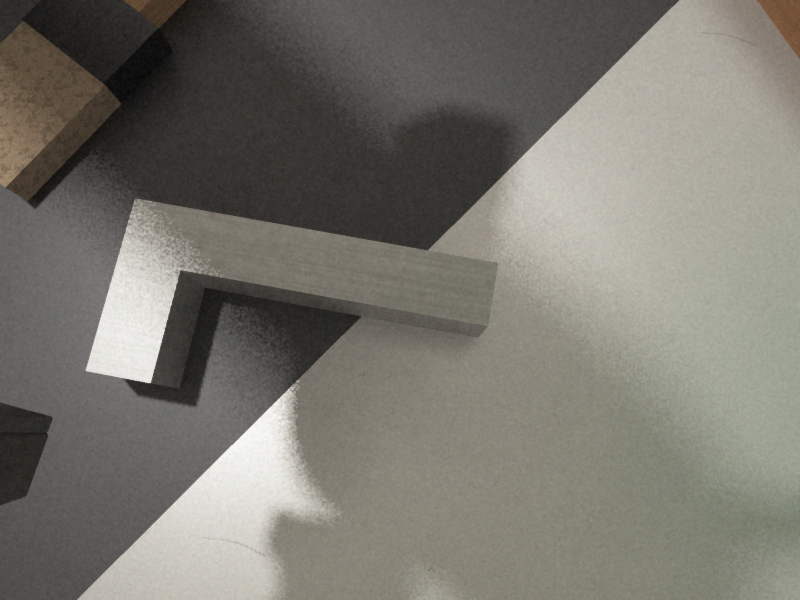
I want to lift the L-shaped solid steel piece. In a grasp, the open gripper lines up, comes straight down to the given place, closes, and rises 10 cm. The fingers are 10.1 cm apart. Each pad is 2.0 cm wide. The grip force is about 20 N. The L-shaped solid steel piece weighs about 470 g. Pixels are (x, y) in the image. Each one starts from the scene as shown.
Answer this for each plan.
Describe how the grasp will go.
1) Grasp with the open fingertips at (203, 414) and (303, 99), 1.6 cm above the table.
It's held firmly, and lifts cleanly.
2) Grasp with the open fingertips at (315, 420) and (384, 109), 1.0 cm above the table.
It's held firmly, and lifts cleanly.
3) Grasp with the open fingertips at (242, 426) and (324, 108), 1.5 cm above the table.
It's held firmly, and lifts cleanly.
